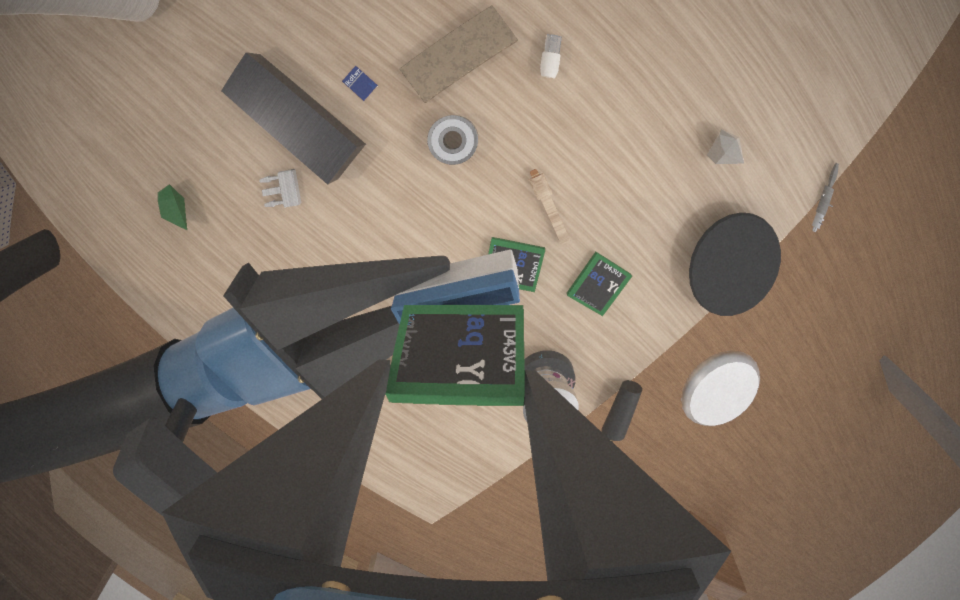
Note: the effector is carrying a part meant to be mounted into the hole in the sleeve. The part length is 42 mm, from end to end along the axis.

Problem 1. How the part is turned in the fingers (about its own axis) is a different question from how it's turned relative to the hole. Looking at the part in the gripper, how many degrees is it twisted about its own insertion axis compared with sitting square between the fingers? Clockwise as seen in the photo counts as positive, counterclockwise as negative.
-8°
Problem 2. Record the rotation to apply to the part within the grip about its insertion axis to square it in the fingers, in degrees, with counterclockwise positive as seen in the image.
-8°
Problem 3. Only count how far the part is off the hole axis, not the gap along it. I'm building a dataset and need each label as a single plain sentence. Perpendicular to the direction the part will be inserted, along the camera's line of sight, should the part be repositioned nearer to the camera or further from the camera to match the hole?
It should be repositioned further from the camera.
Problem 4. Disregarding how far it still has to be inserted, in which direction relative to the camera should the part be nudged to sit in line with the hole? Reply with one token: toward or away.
away
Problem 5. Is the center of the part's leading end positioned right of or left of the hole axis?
right
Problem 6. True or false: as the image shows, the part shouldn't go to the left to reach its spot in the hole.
False
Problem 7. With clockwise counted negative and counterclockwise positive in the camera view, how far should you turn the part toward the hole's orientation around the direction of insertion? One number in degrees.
+13°
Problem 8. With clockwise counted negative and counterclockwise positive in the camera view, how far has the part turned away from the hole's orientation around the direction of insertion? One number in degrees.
-13°
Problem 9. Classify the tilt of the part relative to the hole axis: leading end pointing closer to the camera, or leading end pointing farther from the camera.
closer
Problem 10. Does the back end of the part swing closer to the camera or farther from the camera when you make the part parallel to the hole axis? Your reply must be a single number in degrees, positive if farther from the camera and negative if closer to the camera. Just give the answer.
-7
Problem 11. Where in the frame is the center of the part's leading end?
(463, 310)
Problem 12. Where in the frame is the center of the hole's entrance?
(454, 306)
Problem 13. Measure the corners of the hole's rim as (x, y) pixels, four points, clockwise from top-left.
(396, 311), (509, 286), (514, 300), (403, 323)
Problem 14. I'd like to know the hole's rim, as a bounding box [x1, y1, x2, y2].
[396, 286, 514, 323]
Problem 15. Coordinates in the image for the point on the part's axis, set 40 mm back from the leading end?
(454, 397)
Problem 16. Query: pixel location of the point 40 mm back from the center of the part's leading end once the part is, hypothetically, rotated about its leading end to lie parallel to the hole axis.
(458, 389)
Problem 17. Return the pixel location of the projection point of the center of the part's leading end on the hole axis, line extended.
(453, 312)
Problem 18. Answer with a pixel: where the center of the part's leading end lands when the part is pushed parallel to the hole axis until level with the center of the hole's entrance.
(464, 304)
